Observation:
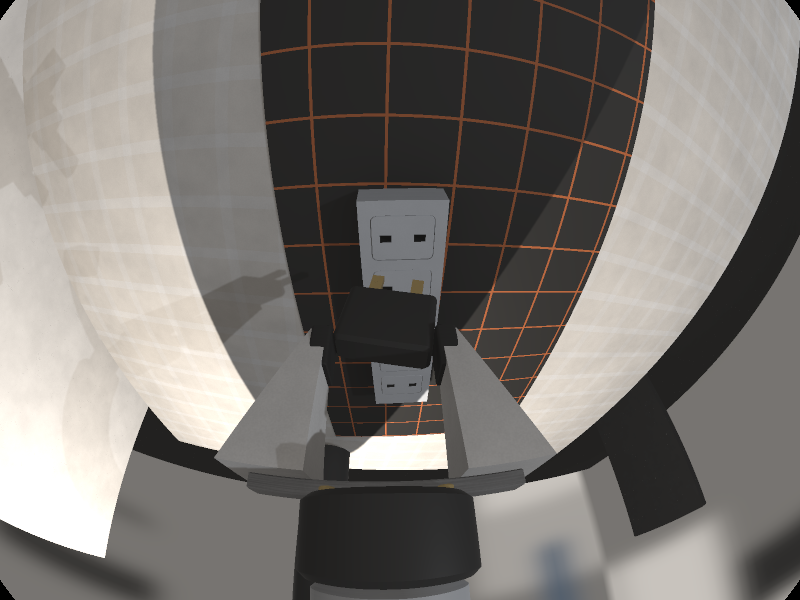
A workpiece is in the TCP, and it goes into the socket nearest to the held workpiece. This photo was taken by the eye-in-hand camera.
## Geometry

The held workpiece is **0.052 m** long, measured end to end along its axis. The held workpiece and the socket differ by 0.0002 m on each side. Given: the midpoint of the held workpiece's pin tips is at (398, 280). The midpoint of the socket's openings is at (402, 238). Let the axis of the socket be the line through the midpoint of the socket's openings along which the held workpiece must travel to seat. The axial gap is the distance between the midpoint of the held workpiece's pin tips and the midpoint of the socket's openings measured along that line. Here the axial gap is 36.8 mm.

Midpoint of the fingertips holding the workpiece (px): (383, 338)
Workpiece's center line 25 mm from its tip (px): (390, 311)
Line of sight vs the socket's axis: 29°
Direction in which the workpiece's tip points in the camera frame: [0.14, -0.67, 0.73]
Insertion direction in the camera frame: [-0.06, -0.65, 0.76]
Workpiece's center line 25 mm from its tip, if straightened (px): (401, 310)
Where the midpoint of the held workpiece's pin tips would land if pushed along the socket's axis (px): (395, 246)
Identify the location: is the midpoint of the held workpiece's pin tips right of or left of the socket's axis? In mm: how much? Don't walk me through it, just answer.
5.3 mm left
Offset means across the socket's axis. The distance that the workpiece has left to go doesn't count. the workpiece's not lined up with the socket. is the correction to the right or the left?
to the right
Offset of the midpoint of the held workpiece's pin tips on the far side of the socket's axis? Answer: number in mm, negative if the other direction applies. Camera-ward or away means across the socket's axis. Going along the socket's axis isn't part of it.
5.4
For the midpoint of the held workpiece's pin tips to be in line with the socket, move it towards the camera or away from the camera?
Towards
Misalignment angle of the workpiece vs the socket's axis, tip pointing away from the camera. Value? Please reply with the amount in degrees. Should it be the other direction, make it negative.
-1
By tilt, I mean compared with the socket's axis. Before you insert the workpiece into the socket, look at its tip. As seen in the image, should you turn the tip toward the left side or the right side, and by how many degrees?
The left side, 12 degrees
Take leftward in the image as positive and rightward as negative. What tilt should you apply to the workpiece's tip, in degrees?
12°
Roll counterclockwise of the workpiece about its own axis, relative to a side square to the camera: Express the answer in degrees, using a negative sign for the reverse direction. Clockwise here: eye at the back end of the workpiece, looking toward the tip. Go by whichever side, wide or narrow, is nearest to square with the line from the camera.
9
